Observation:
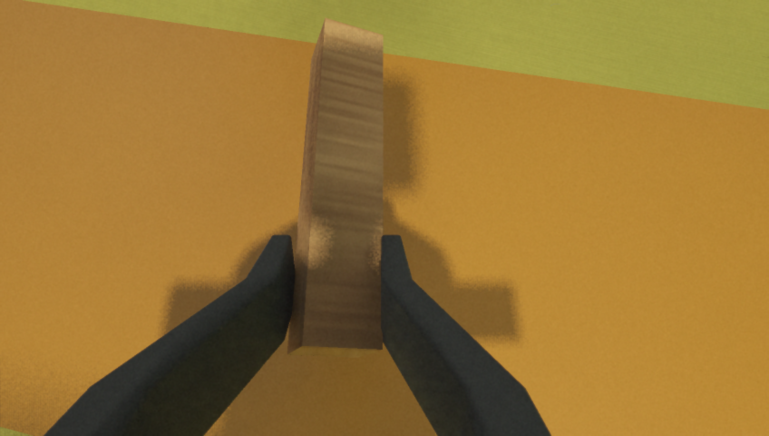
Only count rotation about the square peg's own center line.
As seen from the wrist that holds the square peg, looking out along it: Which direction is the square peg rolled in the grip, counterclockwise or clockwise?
clockwise
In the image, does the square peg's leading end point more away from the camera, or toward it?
away
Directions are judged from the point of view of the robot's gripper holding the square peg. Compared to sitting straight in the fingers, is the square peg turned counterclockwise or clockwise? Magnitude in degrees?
21° clockwise
